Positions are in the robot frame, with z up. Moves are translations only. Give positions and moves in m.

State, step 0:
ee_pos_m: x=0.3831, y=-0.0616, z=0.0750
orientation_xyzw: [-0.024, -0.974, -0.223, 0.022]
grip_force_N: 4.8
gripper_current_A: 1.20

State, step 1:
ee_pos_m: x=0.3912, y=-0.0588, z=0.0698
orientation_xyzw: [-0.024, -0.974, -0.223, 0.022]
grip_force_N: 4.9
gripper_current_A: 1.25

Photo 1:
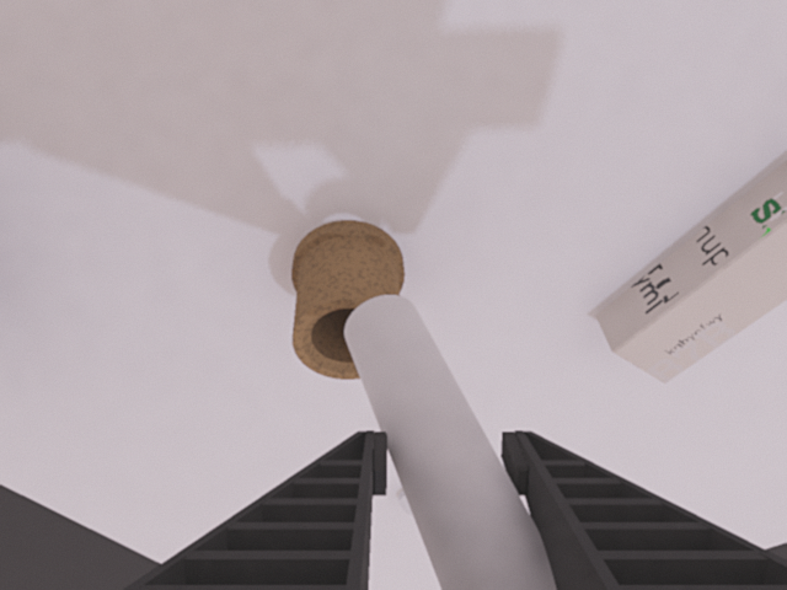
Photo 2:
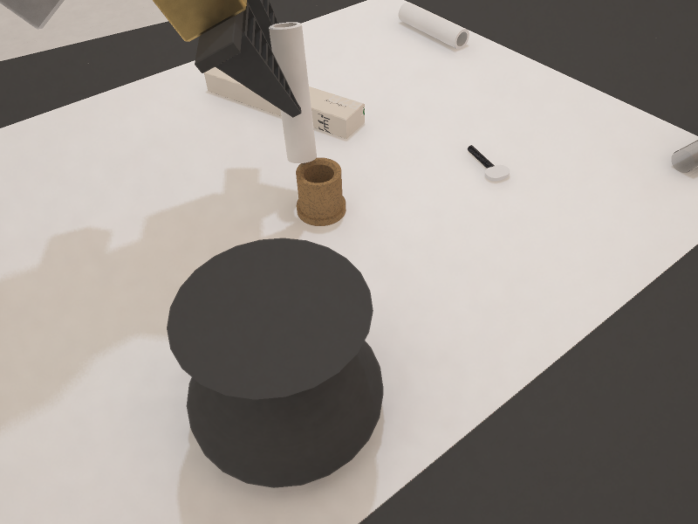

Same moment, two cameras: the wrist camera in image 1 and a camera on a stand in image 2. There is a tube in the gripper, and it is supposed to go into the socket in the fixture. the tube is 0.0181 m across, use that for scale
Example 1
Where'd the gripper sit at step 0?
x=0.3831, y=-0.0616, z=0.0750
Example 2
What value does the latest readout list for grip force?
4.9 N
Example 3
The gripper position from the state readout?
x=0.3912, y=-0.0588, z=0.0698
